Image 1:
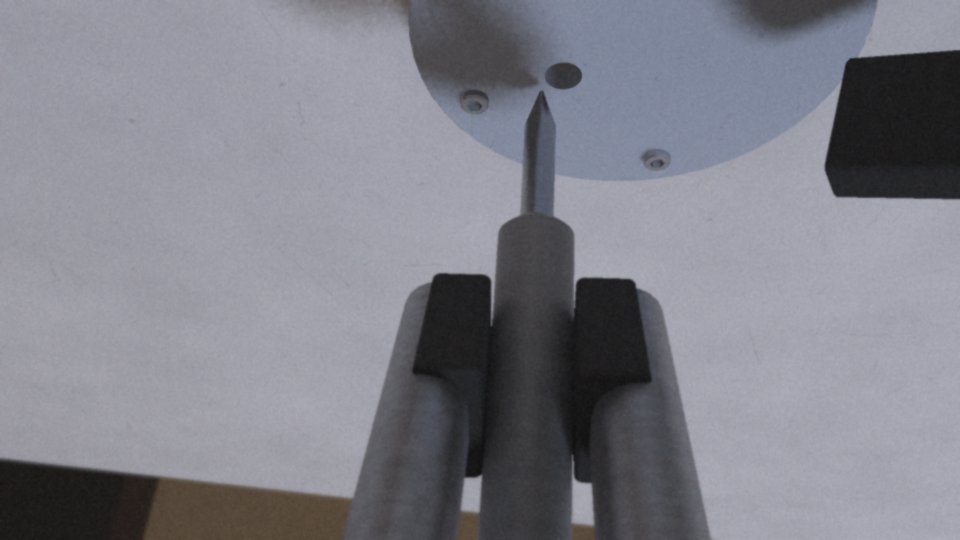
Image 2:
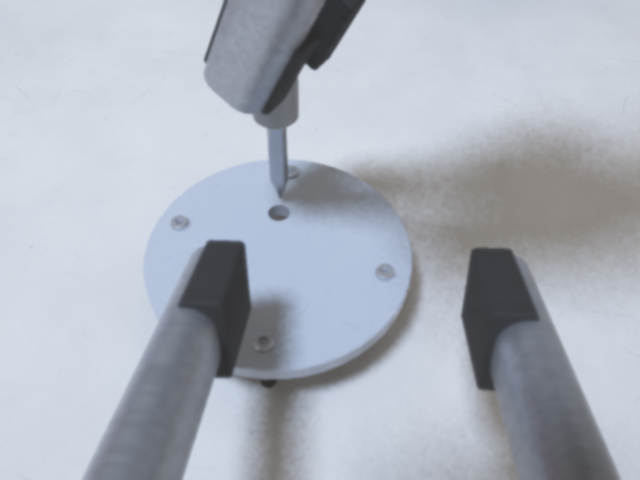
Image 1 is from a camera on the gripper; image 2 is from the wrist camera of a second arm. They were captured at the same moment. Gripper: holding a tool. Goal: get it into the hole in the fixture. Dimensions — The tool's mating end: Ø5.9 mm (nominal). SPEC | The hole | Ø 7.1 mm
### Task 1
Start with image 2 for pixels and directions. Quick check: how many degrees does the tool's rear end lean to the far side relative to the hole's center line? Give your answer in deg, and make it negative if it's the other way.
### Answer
0
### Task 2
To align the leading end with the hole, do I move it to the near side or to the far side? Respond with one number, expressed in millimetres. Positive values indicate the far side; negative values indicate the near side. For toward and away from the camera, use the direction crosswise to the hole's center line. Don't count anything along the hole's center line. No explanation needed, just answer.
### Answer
-4.5
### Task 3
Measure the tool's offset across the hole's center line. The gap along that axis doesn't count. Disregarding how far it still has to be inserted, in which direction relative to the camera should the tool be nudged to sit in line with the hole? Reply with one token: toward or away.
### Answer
toward
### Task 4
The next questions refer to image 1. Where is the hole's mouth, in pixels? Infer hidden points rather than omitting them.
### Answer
(563, 76)
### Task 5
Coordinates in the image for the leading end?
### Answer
(541, 92)
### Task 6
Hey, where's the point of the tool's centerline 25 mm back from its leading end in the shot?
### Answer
(537, 197)
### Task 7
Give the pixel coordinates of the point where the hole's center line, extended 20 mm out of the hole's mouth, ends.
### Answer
(562, 158)
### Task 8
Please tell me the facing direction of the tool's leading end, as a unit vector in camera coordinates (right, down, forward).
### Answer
[0.07, -0.85, 0.52]
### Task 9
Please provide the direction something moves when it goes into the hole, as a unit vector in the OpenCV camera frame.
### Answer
[0.06, -0.85, 0.52]
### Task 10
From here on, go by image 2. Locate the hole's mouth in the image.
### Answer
(278, 212)
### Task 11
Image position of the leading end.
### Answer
(280, 197)
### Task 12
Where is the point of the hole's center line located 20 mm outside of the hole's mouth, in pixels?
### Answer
(275, 167)
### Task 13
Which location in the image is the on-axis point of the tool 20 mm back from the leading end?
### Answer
(277, 151)
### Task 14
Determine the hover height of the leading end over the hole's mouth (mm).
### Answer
2.1 mm
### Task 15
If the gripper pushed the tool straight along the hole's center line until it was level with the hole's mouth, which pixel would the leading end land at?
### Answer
(280, 202)
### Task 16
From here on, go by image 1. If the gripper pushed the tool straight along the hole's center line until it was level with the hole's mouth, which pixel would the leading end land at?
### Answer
(541, 84)
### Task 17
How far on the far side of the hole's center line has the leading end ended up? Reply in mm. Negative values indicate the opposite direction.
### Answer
2.1
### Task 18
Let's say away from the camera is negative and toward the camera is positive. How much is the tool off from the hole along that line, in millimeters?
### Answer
-2.1 mm
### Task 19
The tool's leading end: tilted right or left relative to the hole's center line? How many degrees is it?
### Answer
0 deg
